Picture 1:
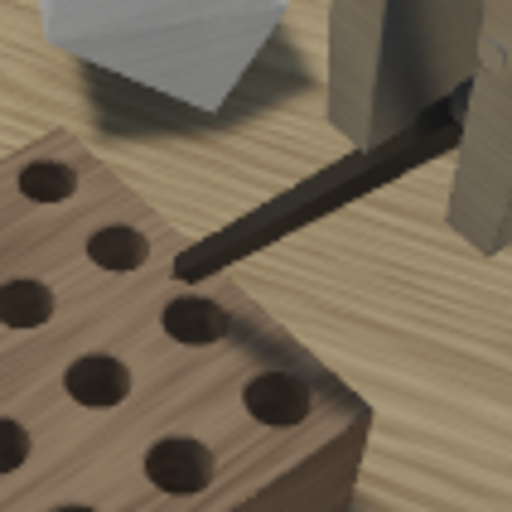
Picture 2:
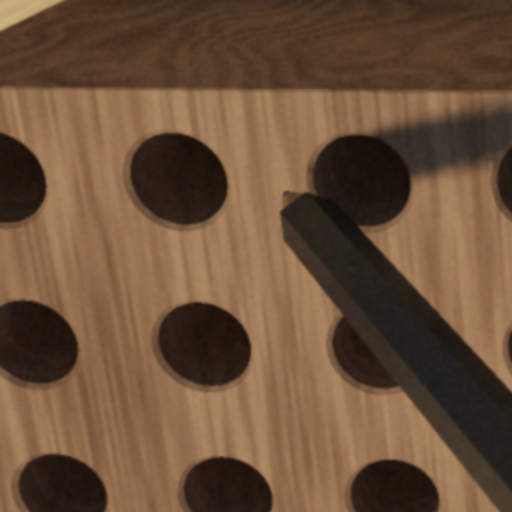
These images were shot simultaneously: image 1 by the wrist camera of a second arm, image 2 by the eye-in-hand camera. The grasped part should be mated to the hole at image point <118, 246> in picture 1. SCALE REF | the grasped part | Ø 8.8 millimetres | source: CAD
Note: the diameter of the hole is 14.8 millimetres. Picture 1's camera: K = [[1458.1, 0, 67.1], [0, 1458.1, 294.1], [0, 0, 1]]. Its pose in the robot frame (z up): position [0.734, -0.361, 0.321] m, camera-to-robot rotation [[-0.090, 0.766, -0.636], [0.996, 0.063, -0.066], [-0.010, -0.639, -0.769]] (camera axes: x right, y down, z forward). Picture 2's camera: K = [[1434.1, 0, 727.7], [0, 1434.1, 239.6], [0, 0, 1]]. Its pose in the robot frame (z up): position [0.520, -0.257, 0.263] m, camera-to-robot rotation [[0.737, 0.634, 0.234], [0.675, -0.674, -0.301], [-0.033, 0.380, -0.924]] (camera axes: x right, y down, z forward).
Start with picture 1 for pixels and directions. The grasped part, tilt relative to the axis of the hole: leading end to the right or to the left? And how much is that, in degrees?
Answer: 20 degrees left
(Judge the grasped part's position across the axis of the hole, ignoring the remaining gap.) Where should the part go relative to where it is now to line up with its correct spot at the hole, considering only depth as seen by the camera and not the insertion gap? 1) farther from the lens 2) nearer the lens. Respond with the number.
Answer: 1
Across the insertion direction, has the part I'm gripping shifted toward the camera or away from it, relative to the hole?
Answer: It has shifted toward the camera.
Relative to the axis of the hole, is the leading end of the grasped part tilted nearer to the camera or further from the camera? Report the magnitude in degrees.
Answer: 27 degrees further
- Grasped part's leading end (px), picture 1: (170, 277)
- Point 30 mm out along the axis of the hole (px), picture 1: (121, 155)
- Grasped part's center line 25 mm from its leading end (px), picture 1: (214, 253)
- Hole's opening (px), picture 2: (177, 181)
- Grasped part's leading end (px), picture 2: (285, 193)
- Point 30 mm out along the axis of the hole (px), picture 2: (88, 259)
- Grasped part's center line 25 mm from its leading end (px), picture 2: (337, 253)
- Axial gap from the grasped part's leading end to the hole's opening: 5 mm
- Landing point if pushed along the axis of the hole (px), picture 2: (297, 180)
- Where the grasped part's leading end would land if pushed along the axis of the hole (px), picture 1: (169, 292)
